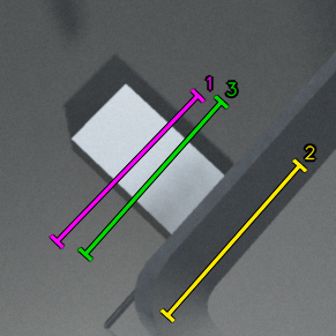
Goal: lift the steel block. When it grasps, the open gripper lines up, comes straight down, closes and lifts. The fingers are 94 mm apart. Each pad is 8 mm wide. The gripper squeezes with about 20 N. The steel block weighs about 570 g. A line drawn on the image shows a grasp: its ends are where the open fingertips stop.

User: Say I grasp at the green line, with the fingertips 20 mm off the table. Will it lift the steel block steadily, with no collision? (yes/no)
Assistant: yes
